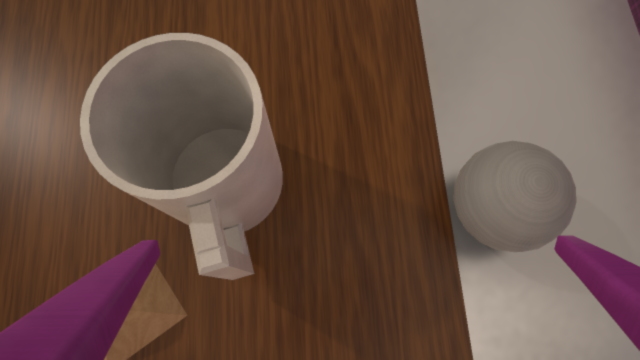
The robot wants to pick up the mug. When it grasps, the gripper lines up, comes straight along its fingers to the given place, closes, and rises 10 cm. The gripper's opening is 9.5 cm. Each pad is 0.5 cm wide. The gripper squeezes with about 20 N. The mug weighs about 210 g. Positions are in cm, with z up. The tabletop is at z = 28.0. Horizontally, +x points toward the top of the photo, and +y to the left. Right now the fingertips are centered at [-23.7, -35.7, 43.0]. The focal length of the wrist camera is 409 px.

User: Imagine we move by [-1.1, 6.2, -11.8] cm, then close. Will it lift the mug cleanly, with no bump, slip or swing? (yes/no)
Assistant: no

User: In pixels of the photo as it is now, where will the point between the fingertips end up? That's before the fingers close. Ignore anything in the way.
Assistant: [213, 292]

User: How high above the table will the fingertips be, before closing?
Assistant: 3.2 cm

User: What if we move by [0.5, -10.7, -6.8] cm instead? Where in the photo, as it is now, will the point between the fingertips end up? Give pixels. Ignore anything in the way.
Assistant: [604, 252]

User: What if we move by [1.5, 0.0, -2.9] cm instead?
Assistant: [348, 208]
